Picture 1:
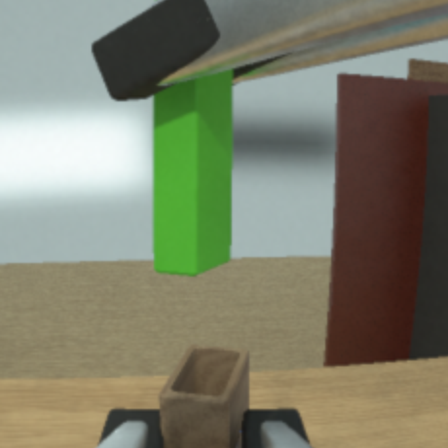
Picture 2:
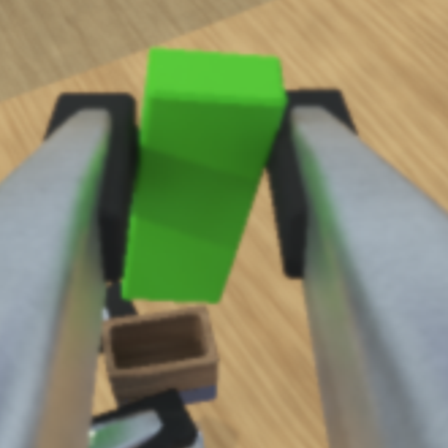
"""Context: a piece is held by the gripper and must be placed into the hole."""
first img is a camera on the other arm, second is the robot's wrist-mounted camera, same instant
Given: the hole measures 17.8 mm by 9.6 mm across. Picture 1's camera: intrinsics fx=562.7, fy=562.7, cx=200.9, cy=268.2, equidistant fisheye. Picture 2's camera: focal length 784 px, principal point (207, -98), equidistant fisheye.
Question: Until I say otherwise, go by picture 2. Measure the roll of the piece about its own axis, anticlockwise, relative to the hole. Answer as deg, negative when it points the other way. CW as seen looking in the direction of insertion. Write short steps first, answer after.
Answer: Across its tip, its midline runs from (126, 279) to (215, 284)
Matched to the hole, that would run from (126, 286) to (214, 277)
So it's rolled about 10° clockwise
Answer: -10

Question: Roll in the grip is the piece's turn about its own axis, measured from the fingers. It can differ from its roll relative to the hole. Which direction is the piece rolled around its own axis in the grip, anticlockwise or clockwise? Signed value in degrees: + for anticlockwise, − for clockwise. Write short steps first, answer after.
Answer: Across its tip, its midline runs from (126, 279) to (215, 284)
Square in the fingers, that would run from (126, 279) to (215, 284)
So it's rolled about 0°
Answer: 0

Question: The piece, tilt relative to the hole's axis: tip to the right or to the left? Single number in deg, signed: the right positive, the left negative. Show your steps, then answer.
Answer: Tip at (171, 282)
50 mm back along its center line: (213, 92)
If it were straight, that would be at (160, 98)
The difference has a component of 53.1 px to the right
At about 8.18 px/mm, that's 53.1 / 8.18 = 6.5 mm
Its back end leans asin(6.5 / 50) = 7° that way, so its tip points to the left
Answer: -7

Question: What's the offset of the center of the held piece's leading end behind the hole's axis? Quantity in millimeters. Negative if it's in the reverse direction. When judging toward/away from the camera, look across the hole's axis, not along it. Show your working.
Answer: Picture 2: tip at (171, 282), hole at (158, 341)
Picture 1: tip at (194, 267), hole at (207, 370)
Let g be the gap along the axis, d the offset away from picture 2's camera, and s the offset to the right in picture 2
s ≈ 3.2 mm
In picture 2 it looks 10.1 mm out along the axis: 0.38 g + 0.92 d - 0.03 s = 10.1
In picture 1 it looks 18.6 mm out along the axis: 0.88 g + 0.16 d + 0.45 s = 18.6
Solving: g = 18.9 mm, d = 3.3 mm
Answer: 3.3

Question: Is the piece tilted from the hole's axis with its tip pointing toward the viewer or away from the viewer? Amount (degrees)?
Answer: Toward, 1°

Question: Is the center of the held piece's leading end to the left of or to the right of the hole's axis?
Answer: Right
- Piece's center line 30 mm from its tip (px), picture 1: (195, 100)
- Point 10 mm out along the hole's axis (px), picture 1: (206, 321)
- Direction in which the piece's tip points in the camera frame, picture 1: [-0.01, 0.98, 0.19]
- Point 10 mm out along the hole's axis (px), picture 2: (155, 320)
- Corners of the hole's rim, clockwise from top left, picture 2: (107, 325), (199, 311), (210, 355), (114, 370)
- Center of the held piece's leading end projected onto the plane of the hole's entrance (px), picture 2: (174, 325)
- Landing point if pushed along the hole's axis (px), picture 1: (197, 360)
